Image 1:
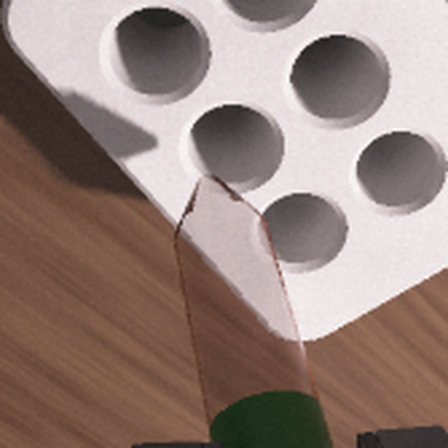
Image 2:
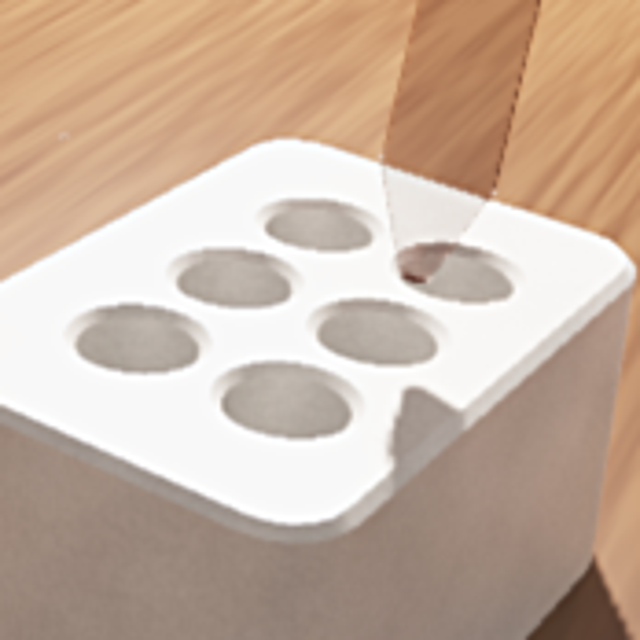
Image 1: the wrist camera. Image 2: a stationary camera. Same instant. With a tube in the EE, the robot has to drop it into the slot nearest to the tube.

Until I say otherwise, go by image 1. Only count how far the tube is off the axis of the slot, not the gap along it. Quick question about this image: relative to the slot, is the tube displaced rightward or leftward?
It's displaced leftward.
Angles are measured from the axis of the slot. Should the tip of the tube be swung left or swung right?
It should be swung right.
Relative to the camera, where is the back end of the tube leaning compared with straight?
Away from the camera
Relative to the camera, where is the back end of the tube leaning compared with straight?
Away from the camera
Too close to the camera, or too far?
Too far.
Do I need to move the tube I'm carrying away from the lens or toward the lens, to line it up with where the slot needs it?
I need to move it toward the lens.
